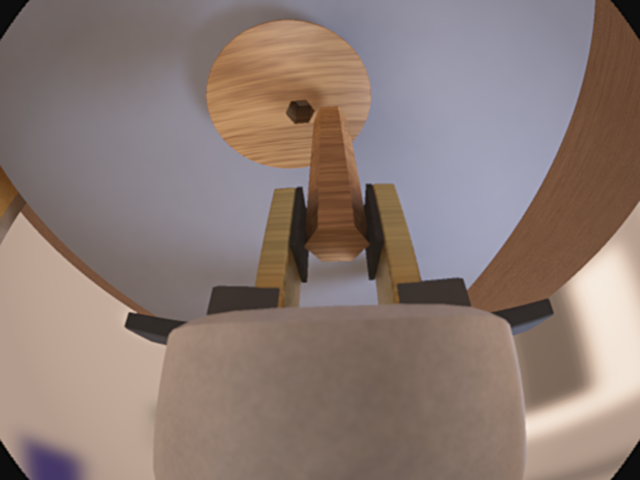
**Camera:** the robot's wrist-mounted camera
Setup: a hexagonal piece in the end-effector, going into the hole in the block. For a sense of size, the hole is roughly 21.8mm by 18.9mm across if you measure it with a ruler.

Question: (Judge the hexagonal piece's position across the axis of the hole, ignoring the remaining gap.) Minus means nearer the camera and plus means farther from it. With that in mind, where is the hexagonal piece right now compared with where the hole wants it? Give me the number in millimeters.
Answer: -4.8 mm

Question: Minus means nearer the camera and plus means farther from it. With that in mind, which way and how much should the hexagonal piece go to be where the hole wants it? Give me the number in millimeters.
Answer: +4.8 mm

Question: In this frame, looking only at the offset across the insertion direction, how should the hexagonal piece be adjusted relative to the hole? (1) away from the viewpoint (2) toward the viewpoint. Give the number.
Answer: 1

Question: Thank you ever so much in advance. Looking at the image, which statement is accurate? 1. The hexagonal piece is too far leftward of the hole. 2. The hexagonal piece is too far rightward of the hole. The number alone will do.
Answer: 2

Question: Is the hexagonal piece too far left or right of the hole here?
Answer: right

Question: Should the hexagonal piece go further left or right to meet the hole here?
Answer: left
